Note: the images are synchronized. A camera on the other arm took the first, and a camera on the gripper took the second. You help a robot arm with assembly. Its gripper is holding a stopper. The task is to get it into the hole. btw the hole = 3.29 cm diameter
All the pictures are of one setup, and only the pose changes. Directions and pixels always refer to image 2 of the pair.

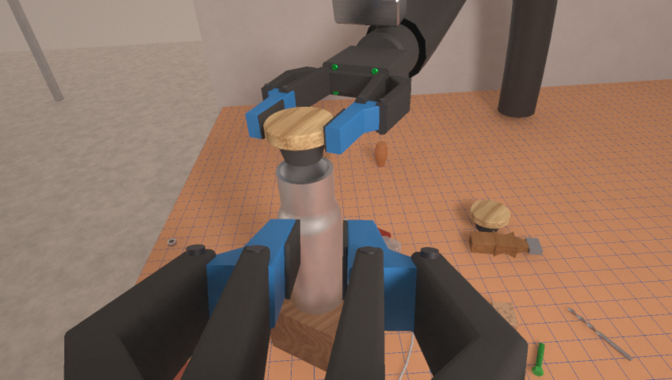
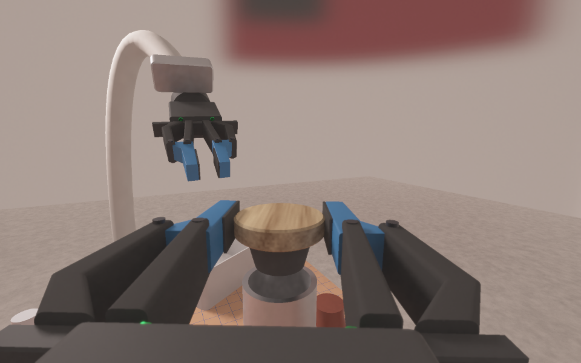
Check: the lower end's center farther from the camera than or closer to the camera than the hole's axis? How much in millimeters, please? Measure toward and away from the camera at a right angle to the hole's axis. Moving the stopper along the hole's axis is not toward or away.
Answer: 0 mm

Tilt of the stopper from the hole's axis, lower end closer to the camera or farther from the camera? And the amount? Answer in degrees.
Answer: 0.0°
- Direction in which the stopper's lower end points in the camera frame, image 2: [-0.01, 0.98, 0.18]

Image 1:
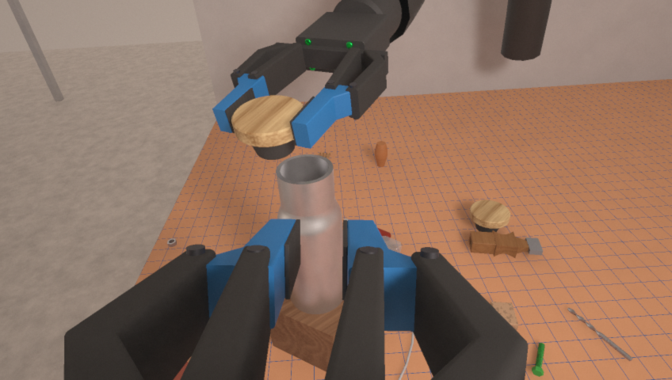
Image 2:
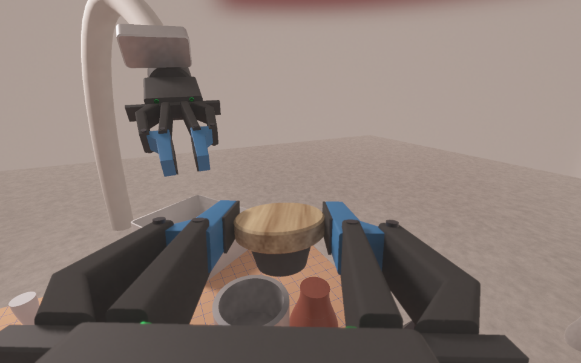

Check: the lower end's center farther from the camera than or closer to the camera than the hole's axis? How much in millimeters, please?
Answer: Farther, 6 mm

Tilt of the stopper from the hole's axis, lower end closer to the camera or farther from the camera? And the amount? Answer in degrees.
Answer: Closer, 7.9°
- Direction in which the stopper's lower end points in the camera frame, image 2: [0.05, 0.98, 0.21]

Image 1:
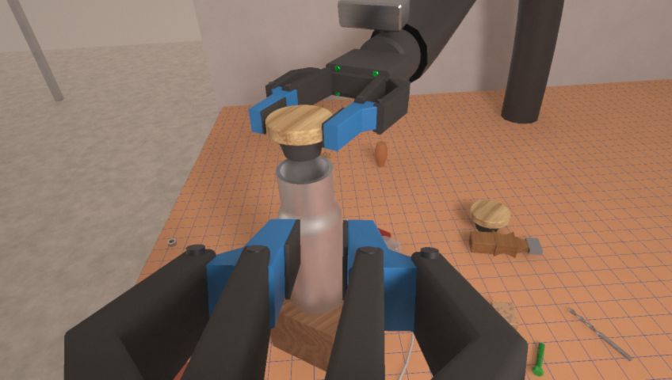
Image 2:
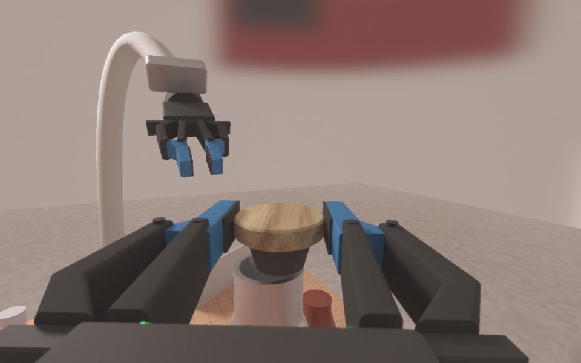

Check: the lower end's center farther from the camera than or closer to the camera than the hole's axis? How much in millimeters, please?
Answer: Closer, 9 mm

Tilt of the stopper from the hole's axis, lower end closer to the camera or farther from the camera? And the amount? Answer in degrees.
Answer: Farther, 1.2°
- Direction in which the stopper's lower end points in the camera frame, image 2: [-0.01, 0.98, 0.18]
